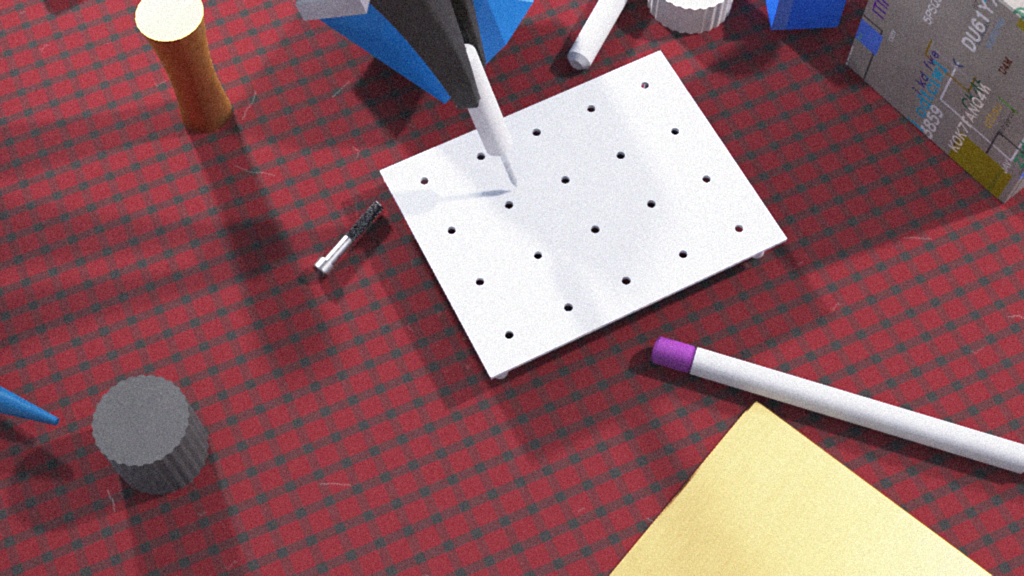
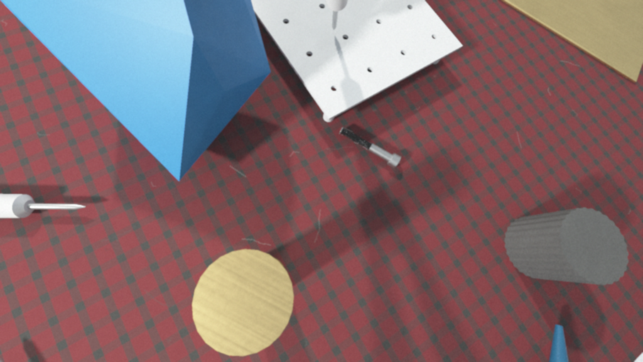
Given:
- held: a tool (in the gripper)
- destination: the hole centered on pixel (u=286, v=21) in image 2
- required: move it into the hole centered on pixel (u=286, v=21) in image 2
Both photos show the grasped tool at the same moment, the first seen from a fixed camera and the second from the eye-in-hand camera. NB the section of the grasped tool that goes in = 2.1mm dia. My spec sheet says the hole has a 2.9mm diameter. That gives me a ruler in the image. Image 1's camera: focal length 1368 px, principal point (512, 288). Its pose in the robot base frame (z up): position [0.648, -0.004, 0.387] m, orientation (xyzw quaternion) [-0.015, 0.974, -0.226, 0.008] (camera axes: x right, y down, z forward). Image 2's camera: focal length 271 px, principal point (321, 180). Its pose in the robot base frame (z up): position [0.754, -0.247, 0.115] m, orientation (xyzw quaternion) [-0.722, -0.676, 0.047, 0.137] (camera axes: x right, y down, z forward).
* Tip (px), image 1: (516, 187)
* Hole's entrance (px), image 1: (536, 132)
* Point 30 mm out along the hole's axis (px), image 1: (537, 78)
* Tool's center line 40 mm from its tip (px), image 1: (481, 103)
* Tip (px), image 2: (333, 30)
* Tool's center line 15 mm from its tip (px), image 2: (335, 9)
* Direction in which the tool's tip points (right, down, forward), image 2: [0.00, 0.00, 1.00]
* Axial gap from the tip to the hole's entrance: 1.6 mm
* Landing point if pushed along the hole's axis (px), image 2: (333, 32)
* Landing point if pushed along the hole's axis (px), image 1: (516, 189)
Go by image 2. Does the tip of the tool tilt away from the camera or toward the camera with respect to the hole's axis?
Away
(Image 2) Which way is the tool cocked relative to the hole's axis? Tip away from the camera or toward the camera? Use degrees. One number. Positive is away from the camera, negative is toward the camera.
16
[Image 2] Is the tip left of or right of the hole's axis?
Right
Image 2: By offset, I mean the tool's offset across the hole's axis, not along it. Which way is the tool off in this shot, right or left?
It's off to the right.
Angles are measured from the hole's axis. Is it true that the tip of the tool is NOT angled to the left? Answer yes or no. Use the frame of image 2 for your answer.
yes
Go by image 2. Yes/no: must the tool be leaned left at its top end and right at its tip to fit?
no
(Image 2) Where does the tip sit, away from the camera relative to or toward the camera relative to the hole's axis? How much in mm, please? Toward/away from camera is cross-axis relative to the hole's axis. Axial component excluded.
Toward, 2.5 mm
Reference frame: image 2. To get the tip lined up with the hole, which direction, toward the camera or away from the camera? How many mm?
Away, 2.5 mm
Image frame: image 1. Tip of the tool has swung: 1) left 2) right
2
